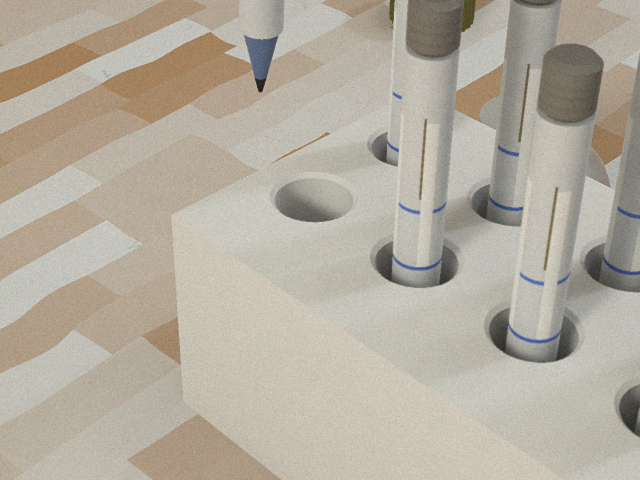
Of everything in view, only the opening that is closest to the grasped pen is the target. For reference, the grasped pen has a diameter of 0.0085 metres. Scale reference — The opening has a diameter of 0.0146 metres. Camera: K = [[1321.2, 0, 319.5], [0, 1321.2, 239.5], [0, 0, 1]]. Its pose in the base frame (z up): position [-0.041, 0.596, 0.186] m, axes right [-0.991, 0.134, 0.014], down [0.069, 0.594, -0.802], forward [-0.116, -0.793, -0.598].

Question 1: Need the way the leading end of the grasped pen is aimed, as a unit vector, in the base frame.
[0.02, -0.07, -1.00]
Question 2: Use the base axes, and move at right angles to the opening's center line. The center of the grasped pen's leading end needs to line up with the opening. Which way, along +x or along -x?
-x
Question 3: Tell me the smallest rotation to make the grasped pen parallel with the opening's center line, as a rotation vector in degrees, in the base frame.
[4, 1, 0]
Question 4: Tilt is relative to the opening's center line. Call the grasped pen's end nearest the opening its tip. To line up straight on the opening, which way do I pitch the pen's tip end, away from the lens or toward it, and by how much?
Toward the lens, 4°
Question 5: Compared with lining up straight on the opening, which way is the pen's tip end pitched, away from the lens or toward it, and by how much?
Away from the lens, 4°
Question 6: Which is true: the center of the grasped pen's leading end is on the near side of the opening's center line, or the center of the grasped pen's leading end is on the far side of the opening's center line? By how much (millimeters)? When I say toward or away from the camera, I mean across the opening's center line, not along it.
23.6 mm to the far side
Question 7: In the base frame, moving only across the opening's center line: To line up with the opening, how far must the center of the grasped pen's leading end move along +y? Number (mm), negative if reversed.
24.6
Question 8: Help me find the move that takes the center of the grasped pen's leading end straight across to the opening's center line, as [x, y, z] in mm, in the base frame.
[-7.4, 24.6, 0.0]
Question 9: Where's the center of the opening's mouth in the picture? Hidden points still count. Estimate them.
[313, 196]
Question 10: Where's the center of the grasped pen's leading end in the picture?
[260, 91]
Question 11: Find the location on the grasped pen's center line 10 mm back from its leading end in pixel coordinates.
[261, 47]
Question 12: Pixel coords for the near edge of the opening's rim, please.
[314, 219]
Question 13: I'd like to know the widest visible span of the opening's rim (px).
78
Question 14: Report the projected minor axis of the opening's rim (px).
45
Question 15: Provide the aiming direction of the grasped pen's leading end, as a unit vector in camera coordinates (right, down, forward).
[-0.04, 0.76, 0.65]
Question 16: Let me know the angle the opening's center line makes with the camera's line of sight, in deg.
55
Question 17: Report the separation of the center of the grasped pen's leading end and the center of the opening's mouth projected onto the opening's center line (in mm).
8.6
